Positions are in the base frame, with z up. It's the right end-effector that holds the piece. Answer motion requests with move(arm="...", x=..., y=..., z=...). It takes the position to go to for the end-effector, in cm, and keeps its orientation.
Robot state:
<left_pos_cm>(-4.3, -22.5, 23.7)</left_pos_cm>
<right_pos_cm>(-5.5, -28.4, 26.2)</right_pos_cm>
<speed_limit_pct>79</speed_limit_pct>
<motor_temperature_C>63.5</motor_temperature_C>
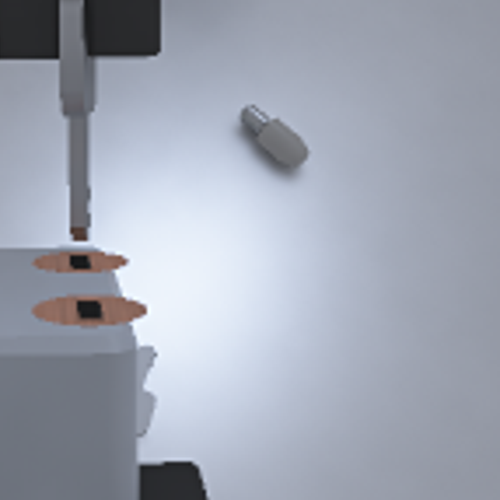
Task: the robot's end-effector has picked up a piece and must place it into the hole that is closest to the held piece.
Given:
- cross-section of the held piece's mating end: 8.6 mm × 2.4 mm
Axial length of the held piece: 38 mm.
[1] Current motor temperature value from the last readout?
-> 63.5 C
